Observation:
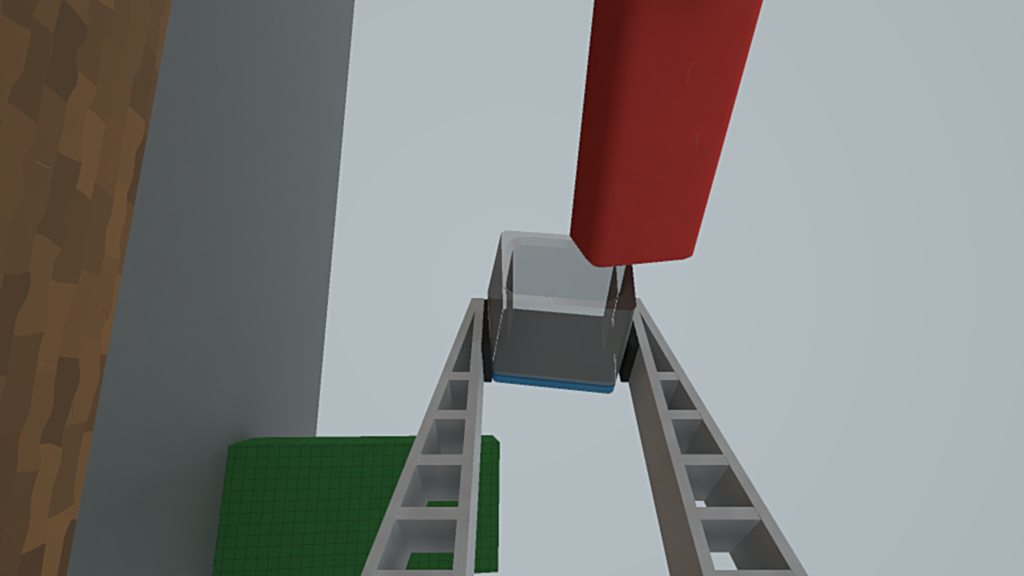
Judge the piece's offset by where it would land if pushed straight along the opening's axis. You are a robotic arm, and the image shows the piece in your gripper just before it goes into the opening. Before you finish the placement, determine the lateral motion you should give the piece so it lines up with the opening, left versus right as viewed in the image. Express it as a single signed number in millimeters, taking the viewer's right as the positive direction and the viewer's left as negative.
-13.8 mm

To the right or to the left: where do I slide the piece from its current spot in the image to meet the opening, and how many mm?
To the left, 13.8 mm

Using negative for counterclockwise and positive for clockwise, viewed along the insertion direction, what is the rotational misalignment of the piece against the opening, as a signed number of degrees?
-20°

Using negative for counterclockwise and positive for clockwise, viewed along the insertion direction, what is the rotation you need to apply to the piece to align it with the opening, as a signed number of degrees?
+20°

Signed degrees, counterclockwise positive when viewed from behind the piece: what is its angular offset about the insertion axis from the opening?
+20

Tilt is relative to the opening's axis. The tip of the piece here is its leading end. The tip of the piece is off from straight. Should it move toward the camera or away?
away

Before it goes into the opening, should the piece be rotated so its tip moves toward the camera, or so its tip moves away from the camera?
It should be rotated so its tip moves away from the camera.

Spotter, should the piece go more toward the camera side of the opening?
Yes

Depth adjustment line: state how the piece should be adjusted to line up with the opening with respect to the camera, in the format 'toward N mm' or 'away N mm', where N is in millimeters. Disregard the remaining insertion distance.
toward 3.5 mm
